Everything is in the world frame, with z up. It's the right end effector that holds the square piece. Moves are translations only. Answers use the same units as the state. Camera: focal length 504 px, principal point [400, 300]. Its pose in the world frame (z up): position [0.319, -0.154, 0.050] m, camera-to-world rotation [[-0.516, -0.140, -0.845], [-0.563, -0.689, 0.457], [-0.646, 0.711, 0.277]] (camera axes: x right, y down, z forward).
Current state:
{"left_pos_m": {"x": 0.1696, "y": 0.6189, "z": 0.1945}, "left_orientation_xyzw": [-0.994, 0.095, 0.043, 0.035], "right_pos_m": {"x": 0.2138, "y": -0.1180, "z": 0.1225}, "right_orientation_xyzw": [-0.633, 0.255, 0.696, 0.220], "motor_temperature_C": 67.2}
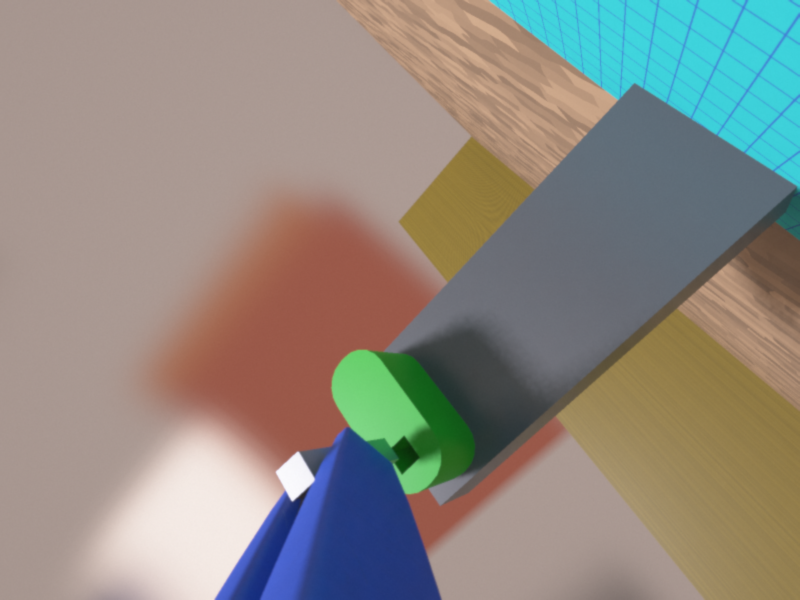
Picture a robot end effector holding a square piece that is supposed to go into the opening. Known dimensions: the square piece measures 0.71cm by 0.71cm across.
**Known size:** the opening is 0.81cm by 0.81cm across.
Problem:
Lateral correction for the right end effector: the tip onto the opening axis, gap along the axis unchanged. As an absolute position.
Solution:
{"x": 0.2138, "y": -0.1200, "z": 0.1207}

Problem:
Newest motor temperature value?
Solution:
67.2 C

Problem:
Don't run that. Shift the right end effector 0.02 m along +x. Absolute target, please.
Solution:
{"x": 0.2338, "y": -0.1180, "z": 0.1225}
